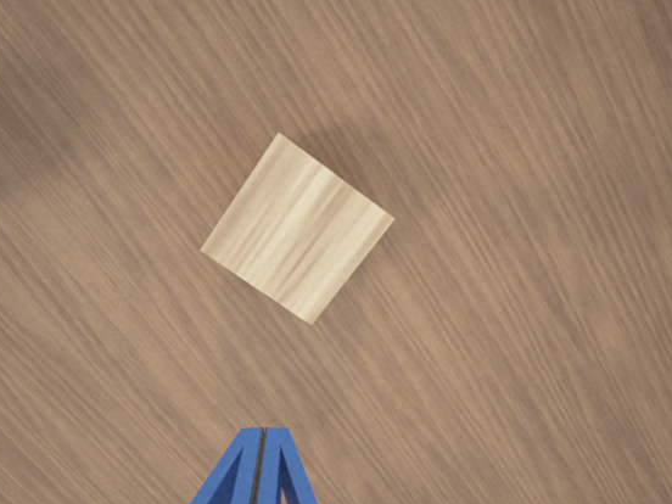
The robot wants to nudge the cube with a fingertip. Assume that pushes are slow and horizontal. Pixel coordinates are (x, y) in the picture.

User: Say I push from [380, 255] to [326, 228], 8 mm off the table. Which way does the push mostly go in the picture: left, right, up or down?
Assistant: left

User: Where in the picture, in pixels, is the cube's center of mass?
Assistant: [296, 223]

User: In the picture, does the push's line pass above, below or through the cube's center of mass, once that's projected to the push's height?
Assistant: Through it

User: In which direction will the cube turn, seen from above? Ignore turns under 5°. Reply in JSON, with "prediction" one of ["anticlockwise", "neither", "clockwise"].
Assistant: {"prediction": "neither"}
